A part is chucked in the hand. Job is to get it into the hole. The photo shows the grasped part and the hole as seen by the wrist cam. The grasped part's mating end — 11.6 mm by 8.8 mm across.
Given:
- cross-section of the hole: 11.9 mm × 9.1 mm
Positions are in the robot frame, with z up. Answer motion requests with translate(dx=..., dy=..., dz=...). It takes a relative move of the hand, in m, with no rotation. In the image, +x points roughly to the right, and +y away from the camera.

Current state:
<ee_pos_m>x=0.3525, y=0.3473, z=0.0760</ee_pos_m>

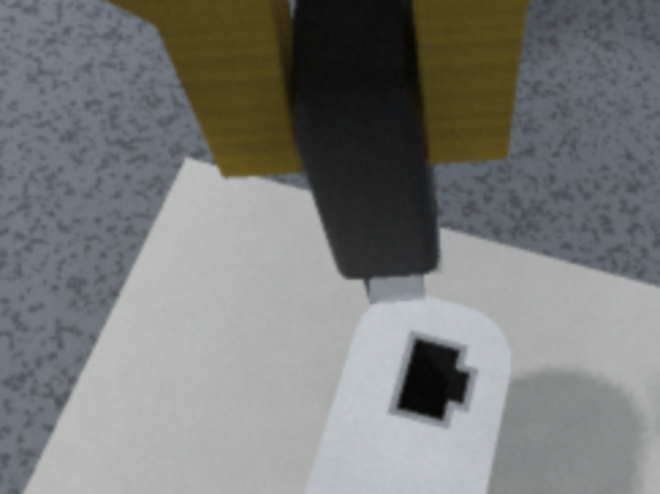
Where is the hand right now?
x=0.3525, y=0.3473, z=0.0760

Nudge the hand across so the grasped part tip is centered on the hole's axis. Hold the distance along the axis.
translate(dx=0.0087, dy=0.0051, dz=0.0000)

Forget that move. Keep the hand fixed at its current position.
translate(dx=0.0000, dy=0.0000, dz=0.0000)
